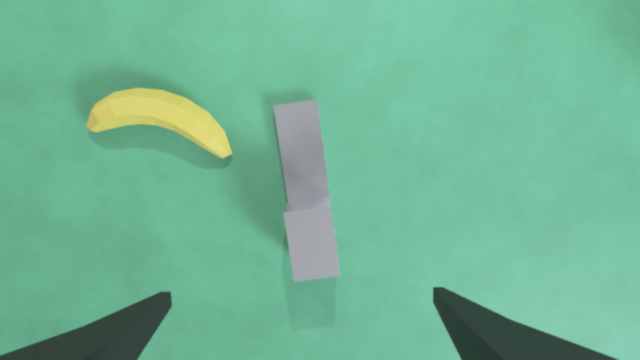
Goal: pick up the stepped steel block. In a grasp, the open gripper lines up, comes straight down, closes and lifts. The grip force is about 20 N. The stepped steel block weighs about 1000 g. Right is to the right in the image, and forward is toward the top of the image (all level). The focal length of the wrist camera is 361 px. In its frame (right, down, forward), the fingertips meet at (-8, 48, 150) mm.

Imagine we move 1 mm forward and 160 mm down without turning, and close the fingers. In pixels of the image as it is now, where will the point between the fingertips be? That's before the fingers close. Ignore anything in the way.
(311, 204)

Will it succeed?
Yes

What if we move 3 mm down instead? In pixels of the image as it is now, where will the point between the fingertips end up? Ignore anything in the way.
(302, 292)

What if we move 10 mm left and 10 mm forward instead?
(277, 273)

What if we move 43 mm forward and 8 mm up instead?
(299, 199)

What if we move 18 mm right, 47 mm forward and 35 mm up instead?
(353, 208)
